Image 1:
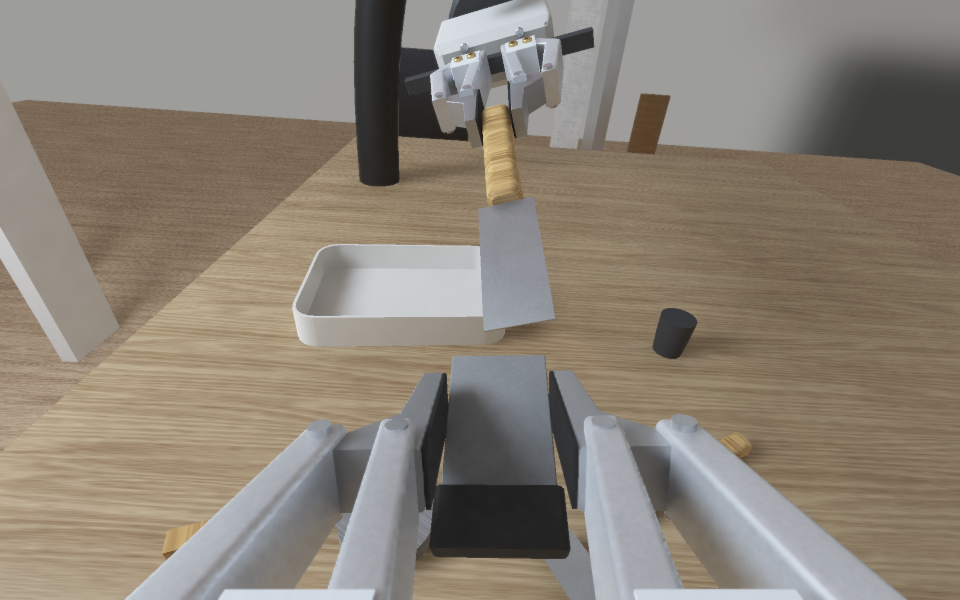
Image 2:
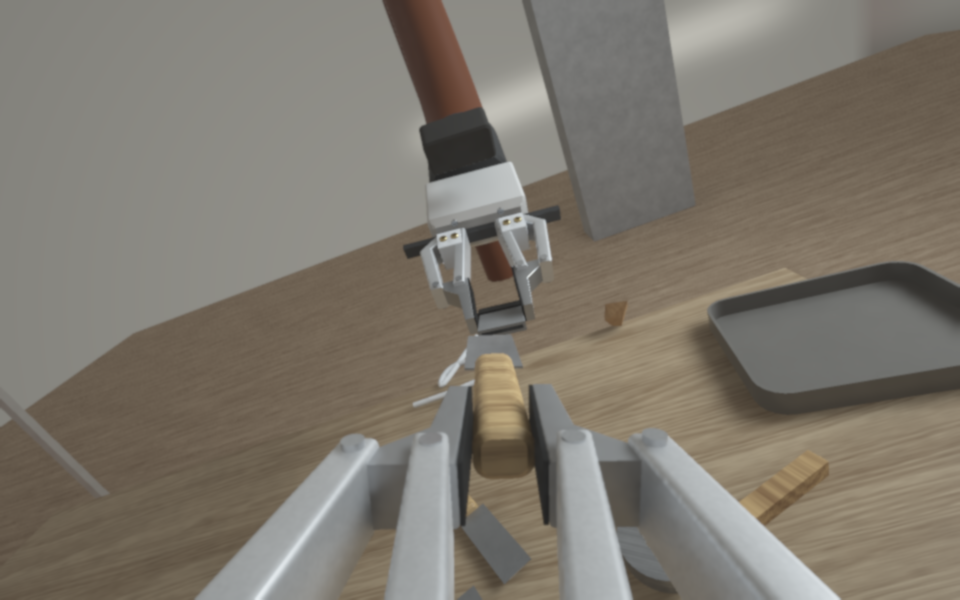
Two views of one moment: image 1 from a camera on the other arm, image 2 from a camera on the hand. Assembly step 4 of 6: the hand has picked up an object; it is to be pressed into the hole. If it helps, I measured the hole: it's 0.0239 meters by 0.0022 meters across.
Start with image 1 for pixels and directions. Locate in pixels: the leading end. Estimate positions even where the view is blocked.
(519, 325)

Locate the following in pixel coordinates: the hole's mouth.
(498, 361)

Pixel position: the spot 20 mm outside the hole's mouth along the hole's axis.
(498, 311)

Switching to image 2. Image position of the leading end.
(489, 335)

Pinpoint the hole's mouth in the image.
(502, 330)

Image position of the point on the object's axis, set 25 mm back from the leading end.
(491, 346)

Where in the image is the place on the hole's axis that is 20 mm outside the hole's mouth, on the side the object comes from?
(502, 341)

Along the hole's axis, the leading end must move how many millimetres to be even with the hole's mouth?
12.0 mm

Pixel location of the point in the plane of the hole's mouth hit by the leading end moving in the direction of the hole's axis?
(490, 329)

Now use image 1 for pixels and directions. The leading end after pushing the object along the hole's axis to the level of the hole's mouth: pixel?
(520, 356)

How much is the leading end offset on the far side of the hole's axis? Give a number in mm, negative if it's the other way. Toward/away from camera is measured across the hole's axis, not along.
-2.0

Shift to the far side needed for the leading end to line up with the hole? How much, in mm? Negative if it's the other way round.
2.0

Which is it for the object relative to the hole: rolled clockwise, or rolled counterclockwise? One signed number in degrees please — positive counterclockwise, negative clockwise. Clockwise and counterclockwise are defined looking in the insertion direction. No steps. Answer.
-11

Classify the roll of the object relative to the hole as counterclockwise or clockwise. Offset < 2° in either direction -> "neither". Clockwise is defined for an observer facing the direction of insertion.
Clockwise

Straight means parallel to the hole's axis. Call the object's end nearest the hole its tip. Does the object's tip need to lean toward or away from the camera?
It needs to lean toward the camera.

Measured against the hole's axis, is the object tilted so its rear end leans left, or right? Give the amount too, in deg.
3° left

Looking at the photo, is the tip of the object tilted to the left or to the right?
To the right.
